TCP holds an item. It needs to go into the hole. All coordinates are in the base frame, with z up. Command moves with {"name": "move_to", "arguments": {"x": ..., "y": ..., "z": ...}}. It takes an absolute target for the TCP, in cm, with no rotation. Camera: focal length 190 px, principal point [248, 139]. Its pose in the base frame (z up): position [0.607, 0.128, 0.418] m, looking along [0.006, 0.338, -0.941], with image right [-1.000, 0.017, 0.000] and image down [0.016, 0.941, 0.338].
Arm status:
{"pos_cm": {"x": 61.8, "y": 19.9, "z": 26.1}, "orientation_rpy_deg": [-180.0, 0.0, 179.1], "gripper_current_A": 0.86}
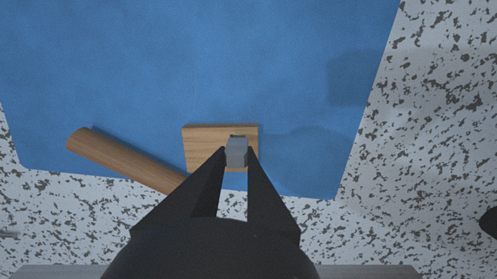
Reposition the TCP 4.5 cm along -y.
{"name": "move_to", "arguments": {"x": 61.8, "y": 15.4, "z": 26.1}}
